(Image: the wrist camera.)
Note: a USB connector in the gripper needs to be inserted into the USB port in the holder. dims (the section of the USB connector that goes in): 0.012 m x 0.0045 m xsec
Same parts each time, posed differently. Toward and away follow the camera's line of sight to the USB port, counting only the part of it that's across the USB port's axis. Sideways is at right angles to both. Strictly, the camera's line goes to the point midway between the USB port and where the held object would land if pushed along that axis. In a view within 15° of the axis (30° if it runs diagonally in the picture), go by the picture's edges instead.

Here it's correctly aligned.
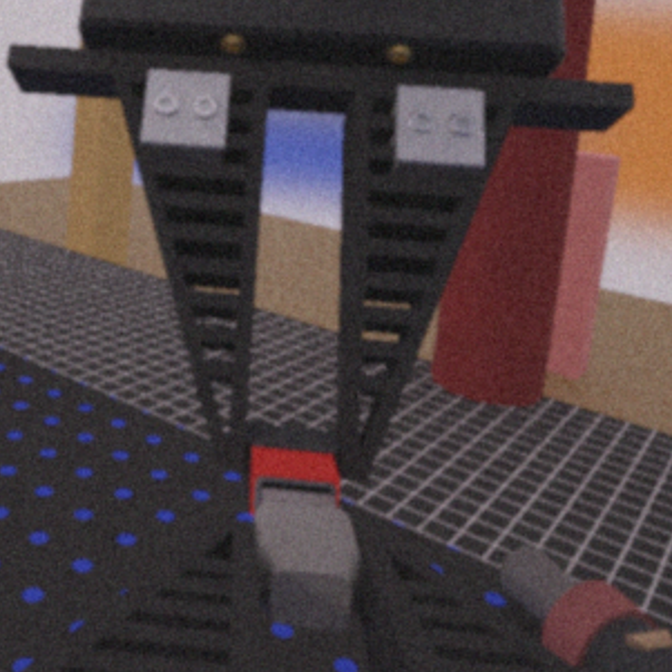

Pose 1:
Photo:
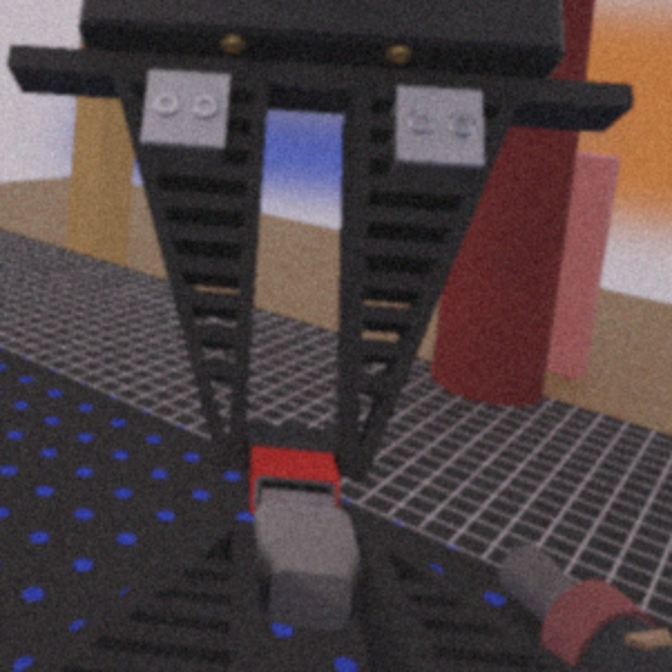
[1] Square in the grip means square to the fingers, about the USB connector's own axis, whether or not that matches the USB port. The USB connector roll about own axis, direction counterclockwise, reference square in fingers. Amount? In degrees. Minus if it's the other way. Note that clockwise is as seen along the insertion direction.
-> 0
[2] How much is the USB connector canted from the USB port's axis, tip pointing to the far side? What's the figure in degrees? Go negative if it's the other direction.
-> 0
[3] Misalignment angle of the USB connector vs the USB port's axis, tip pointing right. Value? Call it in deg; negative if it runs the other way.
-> 0
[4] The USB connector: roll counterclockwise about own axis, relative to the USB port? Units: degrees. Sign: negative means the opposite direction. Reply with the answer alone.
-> 0
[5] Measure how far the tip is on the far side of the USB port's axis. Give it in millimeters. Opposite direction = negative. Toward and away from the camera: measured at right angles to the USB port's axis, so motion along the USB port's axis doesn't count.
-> 0
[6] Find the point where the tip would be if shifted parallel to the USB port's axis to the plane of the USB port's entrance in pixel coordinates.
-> (294, 497)

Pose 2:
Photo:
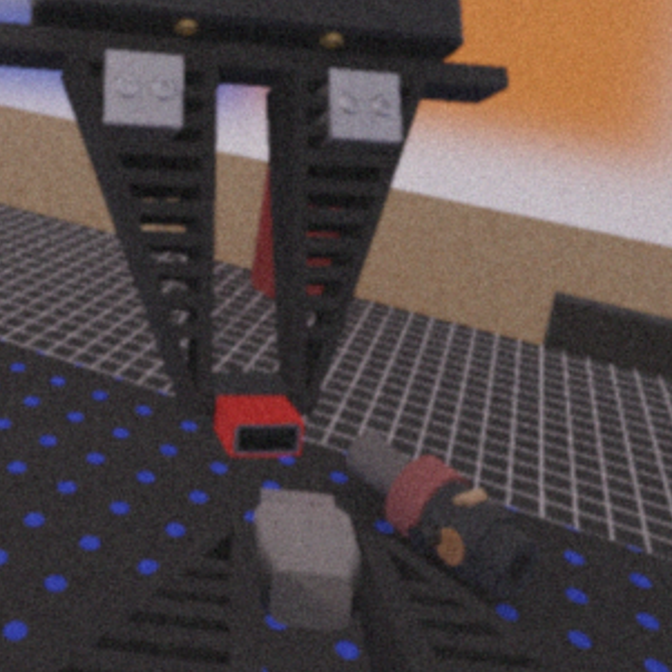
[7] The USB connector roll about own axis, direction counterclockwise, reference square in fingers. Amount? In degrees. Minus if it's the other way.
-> 0
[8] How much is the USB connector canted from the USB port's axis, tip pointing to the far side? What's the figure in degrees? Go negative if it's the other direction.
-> 15
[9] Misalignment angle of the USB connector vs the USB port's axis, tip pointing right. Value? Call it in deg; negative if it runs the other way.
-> 10
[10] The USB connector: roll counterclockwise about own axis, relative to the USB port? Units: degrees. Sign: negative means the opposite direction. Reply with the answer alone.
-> 0
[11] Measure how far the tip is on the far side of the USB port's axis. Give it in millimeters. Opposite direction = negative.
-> -3
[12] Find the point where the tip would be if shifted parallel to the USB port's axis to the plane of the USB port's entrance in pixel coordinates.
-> (251, 435)

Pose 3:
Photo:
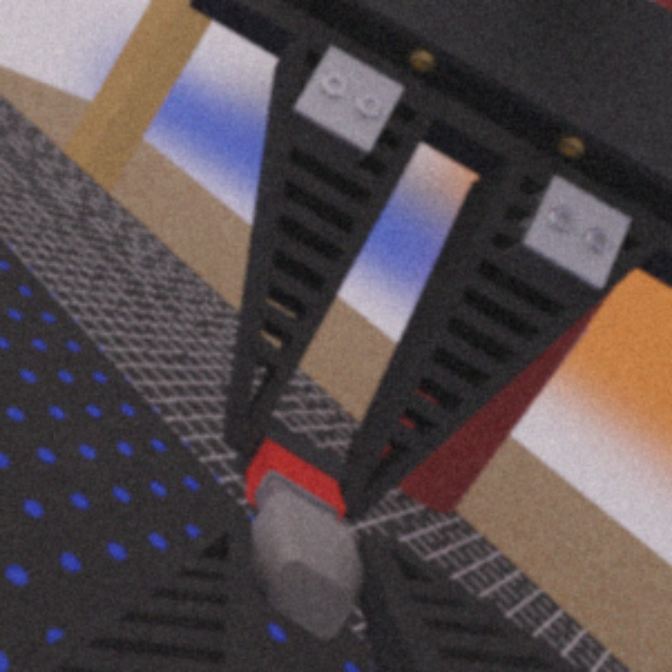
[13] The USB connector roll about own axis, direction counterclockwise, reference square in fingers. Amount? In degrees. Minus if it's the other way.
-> -27
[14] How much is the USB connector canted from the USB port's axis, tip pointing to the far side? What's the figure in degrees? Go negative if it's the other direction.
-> 1
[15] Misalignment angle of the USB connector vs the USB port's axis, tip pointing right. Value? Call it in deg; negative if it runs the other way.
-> 0
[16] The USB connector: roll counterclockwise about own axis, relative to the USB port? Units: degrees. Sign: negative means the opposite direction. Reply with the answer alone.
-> 0
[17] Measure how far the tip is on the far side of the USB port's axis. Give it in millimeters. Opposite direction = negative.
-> 0
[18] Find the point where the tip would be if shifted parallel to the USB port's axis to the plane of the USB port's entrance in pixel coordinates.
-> (295, 505)

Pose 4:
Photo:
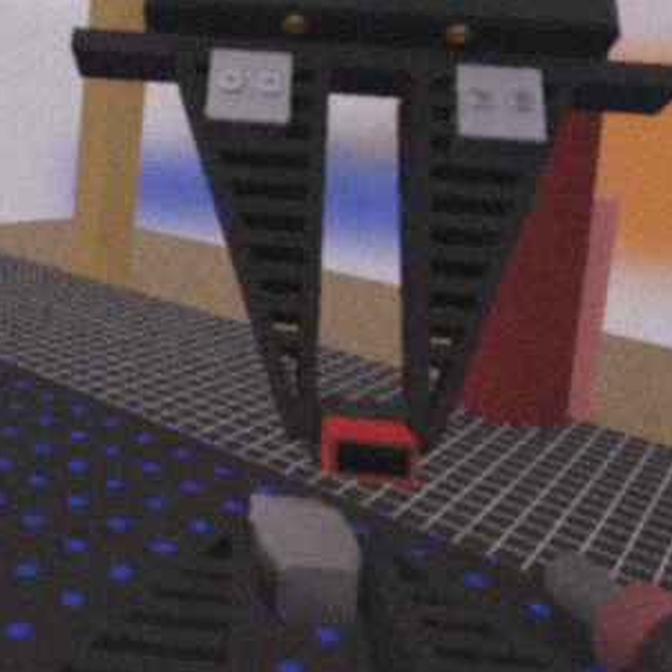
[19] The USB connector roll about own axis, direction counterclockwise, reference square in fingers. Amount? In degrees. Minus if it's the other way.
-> 0
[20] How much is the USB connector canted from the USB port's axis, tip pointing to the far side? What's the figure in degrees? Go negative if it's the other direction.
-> -2
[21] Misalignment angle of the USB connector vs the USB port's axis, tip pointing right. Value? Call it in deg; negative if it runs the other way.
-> -4
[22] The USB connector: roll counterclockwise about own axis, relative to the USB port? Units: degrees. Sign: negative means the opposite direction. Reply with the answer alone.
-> 0
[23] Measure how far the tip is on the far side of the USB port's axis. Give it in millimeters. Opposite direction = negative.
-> 3
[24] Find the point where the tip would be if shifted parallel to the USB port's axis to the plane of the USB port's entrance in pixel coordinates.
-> (284, 502)
